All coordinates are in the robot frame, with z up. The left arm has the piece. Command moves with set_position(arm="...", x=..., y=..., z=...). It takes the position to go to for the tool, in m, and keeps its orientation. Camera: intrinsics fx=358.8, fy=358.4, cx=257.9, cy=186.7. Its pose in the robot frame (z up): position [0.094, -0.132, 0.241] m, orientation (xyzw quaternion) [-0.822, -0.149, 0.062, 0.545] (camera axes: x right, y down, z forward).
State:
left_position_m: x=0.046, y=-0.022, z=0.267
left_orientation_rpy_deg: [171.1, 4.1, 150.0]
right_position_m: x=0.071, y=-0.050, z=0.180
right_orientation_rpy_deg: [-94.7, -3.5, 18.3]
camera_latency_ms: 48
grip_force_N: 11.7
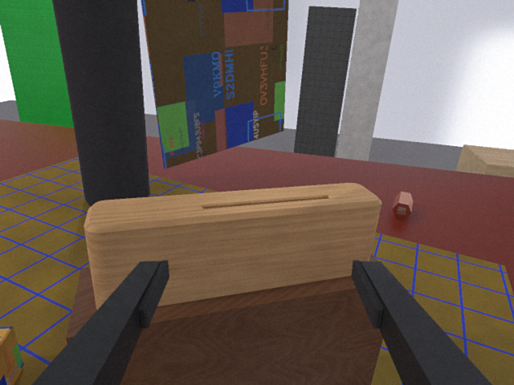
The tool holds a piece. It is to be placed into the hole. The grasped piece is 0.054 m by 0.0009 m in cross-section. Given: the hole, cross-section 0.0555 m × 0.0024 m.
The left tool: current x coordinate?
0.046
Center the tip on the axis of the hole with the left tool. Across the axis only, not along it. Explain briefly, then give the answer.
Now at x=0.046, y=-0.022, z=0.267
Move by x=0.013, y=0.013, z=0.000
x: 0.046 + 0.013 = 0.059
y: -0.022 + 0.013 = -0.009
z: 0.267 + 0.000 = 0.267
=> set_position(arm="left", x=0.059, y=-0.009, z=0.267)
